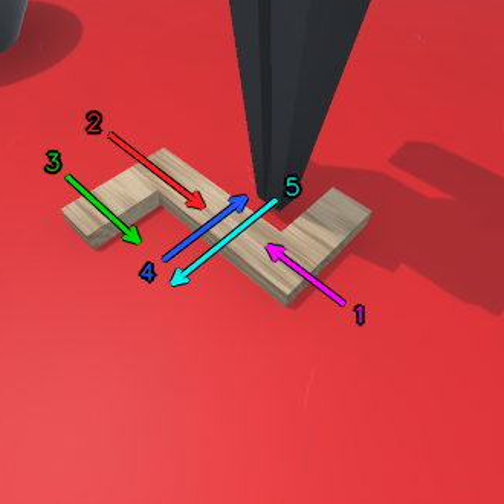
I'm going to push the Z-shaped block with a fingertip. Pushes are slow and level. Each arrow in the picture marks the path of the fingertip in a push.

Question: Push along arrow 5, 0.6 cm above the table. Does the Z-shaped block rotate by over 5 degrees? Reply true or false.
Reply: true

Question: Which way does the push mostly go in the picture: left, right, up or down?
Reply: left
